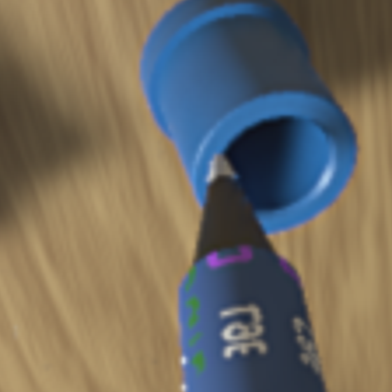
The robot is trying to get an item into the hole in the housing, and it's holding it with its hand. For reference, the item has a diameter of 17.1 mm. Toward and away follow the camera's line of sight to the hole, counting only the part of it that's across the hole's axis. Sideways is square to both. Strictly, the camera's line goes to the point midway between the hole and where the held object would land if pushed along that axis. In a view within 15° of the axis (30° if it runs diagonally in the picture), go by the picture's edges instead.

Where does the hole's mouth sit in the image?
[275, 168]
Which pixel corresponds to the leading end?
[218, 158]
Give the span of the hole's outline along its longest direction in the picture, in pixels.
116
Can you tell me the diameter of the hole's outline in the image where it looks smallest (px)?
89
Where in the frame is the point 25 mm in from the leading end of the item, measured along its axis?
[231, 243]
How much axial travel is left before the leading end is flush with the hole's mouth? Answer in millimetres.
1 mm
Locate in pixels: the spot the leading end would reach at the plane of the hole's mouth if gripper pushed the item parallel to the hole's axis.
[216, 154]
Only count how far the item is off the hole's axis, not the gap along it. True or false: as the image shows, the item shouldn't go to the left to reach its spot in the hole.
True
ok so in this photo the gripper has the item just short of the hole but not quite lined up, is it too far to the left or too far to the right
too far to the left
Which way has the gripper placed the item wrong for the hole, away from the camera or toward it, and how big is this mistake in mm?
Toward the camera, 8 mm.
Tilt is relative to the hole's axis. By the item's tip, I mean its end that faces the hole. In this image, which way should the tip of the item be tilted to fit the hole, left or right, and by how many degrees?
Left, 8 degrees
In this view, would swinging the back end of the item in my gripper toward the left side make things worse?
Yes
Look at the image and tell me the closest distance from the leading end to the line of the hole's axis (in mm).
11
